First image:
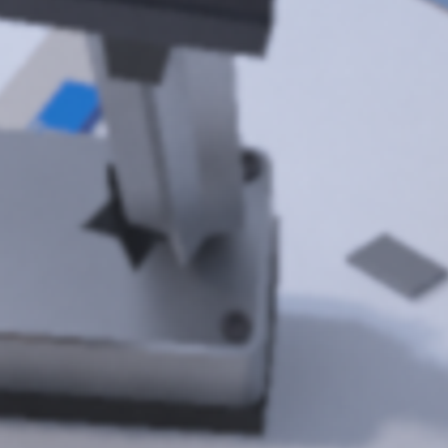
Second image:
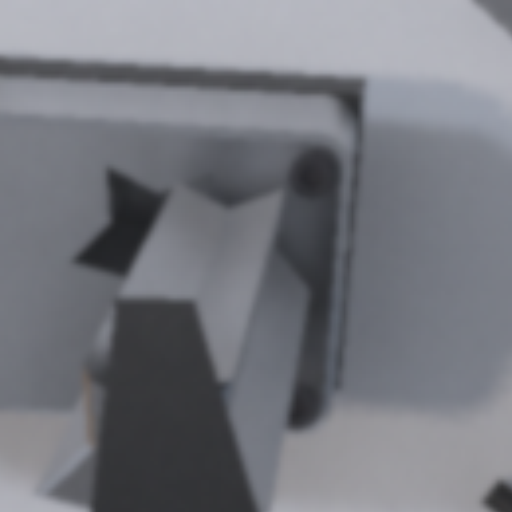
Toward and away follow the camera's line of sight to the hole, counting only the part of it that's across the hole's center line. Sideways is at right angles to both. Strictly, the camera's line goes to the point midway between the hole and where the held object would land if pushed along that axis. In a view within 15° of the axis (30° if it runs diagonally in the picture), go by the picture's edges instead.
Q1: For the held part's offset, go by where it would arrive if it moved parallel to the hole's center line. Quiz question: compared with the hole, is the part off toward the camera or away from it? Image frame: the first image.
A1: Toward it

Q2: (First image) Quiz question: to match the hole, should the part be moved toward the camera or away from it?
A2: Away from it

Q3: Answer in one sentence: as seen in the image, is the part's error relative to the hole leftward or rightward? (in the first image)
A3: Its error is rightward.

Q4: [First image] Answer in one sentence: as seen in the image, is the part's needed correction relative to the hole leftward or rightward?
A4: Its needed correction is leftward.
